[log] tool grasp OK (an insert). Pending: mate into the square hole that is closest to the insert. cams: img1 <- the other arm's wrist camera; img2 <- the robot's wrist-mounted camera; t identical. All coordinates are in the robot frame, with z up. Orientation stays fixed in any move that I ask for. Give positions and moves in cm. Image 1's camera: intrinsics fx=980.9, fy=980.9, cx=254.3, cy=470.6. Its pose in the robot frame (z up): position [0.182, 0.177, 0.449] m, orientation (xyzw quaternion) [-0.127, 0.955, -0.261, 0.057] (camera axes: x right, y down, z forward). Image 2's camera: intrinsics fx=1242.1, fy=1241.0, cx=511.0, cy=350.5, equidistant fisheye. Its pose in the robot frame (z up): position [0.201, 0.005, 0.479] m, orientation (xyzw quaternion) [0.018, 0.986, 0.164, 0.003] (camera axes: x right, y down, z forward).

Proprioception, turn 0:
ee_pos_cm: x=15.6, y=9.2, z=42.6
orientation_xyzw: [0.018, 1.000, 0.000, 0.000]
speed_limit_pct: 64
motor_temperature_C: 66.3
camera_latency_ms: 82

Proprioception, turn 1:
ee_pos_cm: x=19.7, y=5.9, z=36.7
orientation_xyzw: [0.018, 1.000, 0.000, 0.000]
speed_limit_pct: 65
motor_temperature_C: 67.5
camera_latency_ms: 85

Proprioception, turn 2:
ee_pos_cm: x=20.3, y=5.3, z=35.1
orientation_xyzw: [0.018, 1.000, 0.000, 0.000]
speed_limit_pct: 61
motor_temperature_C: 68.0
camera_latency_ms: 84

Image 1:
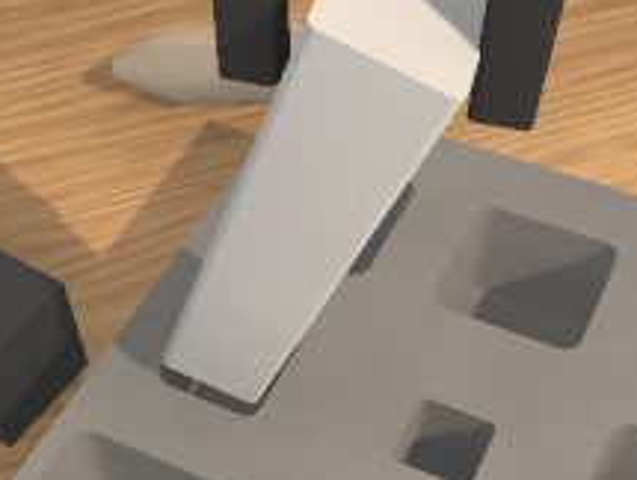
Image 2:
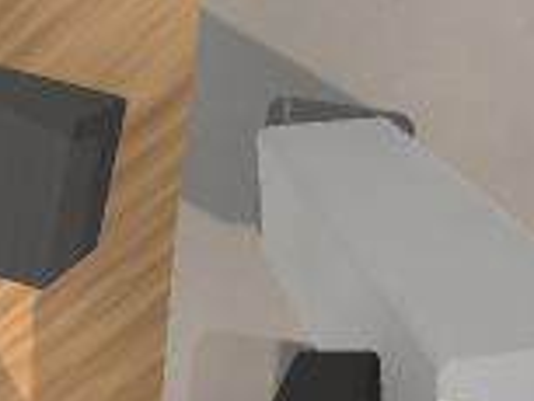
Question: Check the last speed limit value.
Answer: 61%
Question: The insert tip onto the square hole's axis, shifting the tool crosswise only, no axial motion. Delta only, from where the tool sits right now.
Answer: x=0.0, y=-0.1, z=0.0
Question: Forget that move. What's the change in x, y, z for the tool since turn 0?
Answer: x=4.7, y=-3.9, z=-7.5
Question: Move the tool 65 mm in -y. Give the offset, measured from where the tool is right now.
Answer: x=0.0, y=-6.5, z=0.0
